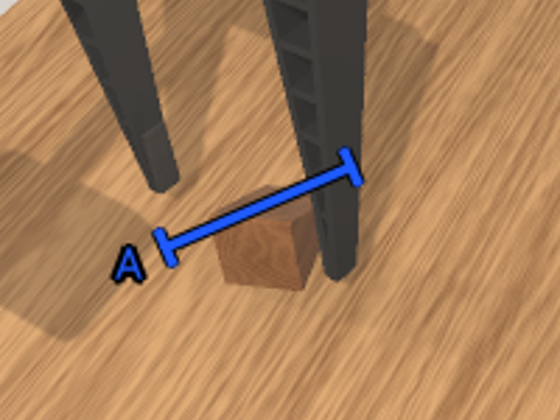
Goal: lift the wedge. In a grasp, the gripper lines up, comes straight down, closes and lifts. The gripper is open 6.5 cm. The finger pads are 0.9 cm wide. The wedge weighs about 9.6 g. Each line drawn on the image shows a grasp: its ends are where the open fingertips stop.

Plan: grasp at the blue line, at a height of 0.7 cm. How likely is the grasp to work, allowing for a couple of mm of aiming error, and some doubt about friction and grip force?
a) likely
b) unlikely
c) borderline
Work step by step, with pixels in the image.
Open fingertips: (165, 247) and (351, 166)
Way in: clear.
The fingers overlap it by 0.9 cm from their tips.
They meet a corner or a slope.
That's too steep for friction to hold.
Answer: b
